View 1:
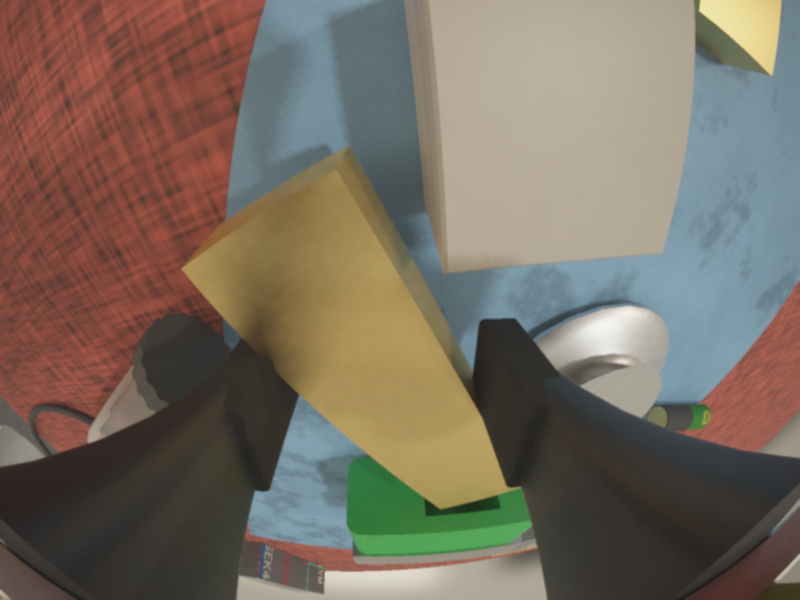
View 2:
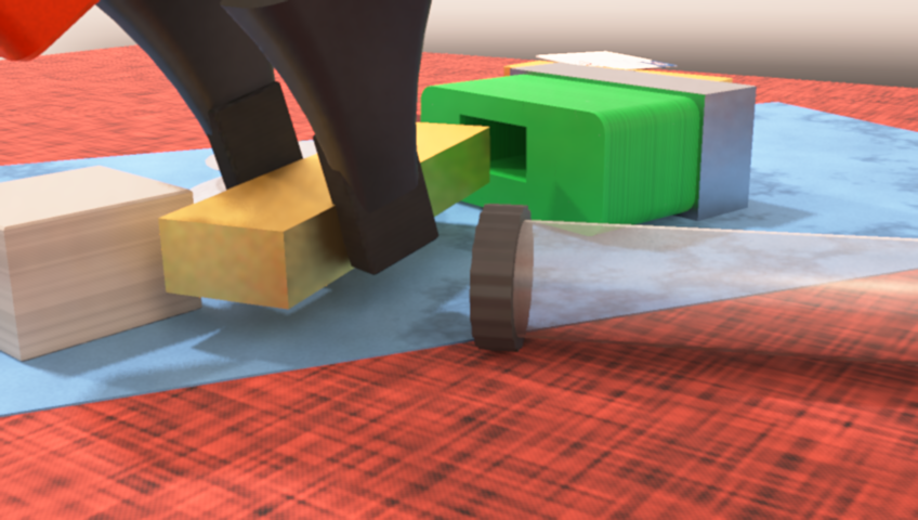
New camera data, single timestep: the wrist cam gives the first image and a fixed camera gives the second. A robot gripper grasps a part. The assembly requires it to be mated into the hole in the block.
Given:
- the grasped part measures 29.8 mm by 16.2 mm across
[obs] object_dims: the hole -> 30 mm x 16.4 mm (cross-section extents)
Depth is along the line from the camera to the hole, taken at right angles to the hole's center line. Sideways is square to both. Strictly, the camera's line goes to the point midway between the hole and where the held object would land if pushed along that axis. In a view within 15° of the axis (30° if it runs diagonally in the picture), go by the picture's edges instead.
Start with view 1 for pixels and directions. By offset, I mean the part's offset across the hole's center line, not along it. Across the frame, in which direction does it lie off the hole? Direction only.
right
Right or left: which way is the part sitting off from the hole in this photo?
right
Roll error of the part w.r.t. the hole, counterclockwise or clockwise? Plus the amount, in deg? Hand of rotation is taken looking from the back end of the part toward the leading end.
0°
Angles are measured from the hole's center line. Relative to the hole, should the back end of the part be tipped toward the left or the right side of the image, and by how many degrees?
Toward the right side, 23 degrees
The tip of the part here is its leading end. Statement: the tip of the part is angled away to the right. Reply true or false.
true
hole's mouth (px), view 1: (461, 494)
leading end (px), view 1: (476, 479)
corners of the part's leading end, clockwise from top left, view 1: (436, 470), (511, 448), (521, 487), (440, 509)
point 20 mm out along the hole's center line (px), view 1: (470, 475)
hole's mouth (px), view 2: (492, 147)
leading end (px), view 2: (442, 151)
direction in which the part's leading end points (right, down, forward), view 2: [0.39, -0.29, 0.88]
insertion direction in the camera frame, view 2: [0.77, -0.19, 0.61]
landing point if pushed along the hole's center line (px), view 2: (486, 143)
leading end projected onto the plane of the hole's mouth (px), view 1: (468, 495)
